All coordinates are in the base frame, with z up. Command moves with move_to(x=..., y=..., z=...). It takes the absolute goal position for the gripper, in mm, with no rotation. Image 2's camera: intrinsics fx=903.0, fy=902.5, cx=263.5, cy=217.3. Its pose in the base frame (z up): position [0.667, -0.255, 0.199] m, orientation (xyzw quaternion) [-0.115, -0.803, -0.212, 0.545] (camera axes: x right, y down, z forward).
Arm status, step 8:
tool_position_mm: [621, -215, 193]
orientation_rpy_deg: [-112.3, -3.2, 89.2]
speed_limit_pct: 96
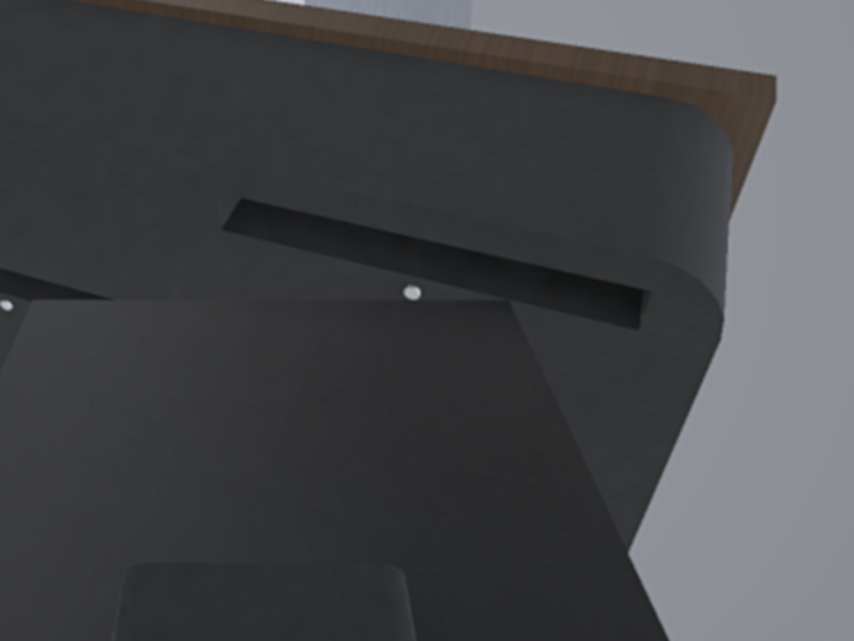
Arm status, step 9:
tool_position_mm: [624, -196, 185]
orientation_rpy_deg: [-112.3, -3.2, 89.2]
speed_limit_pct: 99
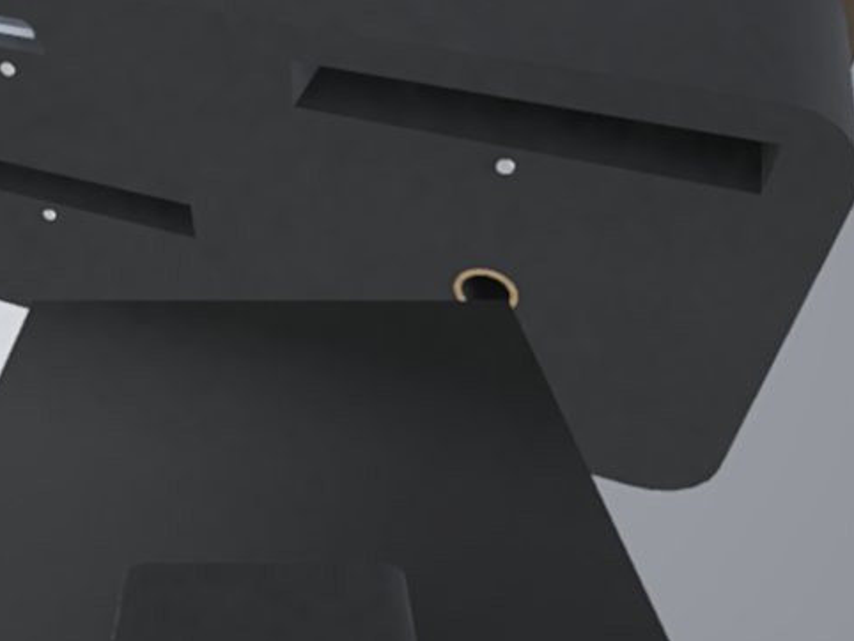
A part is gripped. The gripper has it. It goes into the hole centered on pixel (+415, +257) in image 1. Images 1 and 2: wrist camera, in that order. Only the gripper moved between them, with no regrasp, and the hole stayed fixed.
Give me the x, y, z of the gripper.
[624, -196, 185]
